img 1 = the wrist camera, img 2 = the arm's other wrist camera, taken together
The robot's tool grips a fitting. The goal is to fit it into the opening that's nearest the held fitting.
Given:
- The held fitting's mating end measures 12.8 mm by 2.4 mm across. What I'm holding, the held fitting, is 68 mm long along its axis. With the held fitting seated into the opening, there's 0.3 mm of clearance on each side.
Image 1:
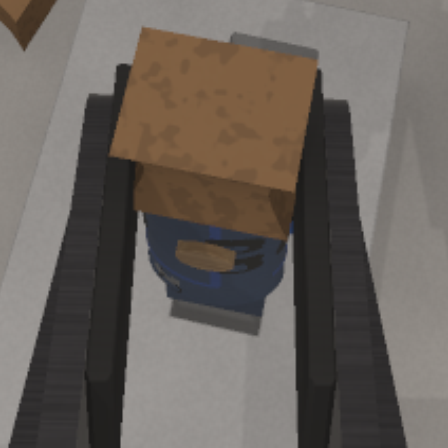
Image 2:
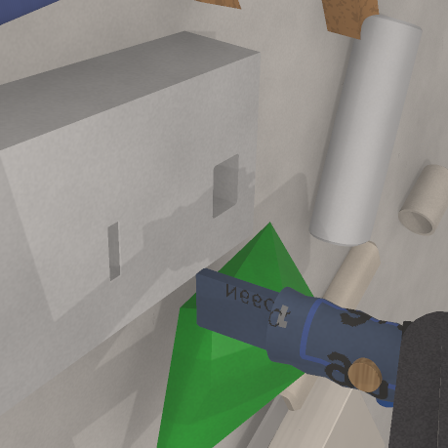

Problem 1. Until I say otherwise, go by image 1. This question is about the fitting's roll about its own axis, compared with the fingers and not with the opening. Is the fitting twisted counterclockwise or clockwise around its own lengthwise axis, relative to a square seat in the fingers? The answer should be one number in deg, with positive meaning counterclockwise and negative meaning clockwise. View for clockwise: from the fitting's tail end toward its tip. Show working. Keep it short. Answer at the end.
Across its tip, its midline runs from (171, 289) to (261, 307)
Square in the fingers, that would run from (170, 297) to (262, 299)
So it's rolled about 10° clockwise
Final answer: -10

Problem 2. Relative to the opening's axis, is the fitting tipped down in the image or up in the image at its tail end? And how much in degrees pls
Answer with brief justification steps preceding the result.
Tip at (216, 298)
50 mm back along its center line: (216, 171)
If it were straight, that would be at (220, 182)
The difference has a component of 11.0 px up in the image
At about 9.59 px/mm, that's 11.0 / 9.59 = 1.1 mm
Its tail end leans asin(1.1 / 50) = 1° that way, so its tip points down in the image
Final answer: up, 1°

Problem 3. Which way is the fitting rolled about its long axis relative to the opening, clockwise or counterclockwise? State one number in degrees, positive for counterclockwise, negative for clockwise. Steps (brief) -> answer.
Across its tip, its midline runs from (171, 289) to (261, 307)
Matched to the opening, that would run from (171, 288) to (261, 308)
So it's rolled about 1° counterclockwise
Final answer: +1

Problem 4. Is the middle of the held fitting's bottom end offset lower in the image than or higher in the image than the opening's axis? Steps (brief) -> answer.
Tip at (216, 298), opening at (215, 315)
Gap along the axis ≈ 23.5 mm
Pushed straight in, it lands at (215, 336)
Its miss has a component of 21.7 px down in the image
Scale that way ≈ 7.1 px/mm
Offset = 21.7 / 7.1 = 3.1 mm
Final answer: lower

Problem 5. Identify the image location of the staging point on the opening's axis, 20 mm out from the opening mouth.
(217, 281)

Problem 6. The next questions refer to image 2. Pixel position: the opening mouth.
(114, 252)

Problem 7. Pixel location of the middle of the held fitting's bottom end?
(199, 296)

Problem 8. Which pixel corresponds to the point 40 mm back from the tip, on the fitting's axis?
(380, 359)

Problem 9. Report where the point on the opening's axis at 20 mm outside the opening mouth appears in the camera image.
(194, 281)

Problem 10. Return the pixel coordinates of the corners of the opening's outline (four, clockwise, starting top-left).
(108, 227), (118, 222), (121, 275), (111, 281)

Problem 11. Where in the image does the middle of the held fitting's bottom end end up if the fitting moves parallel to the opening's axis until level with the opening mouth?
(104, 260)

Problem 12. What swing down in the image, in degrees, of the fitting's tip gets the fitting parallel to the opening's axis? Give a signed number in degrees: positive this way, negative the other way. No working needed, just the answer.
-1
